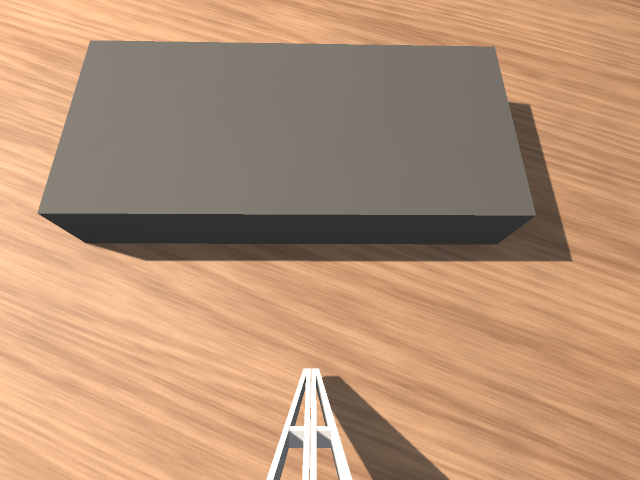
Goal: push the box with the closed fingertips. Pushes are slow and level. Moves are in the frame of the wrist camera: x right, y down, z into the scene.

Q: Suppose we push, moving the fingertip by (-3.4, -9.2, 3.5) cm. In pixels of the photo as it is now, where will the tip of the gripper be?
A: (239, 146)

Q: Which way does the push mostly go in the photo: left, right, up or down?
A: up

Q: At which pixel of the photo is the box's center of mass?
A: (294, 142)

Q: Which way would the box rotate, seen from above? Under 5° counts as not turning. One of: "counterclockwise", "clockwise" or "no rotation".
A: clockwise
